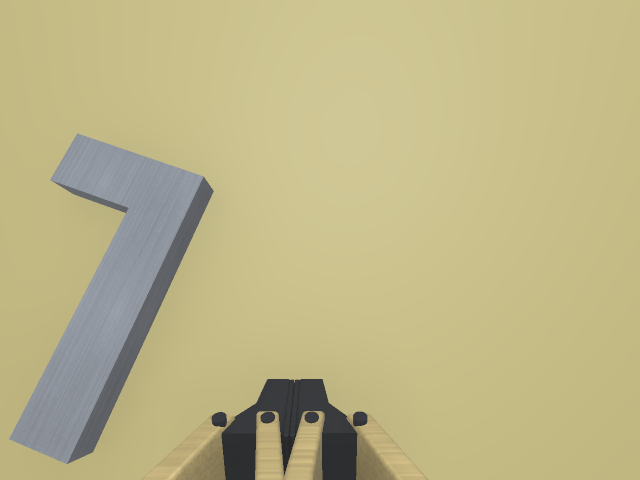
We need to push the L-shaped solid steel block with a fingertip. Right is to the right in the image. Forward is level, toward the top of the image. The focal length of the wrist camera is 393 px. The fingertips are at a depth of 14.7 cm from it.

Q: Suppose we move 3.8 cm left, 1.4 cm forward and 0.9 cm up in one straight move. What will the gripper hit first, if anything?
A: Nothing

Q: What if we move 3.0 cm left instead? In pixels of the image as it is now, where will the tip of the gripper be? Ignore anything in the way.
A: [216, 402]
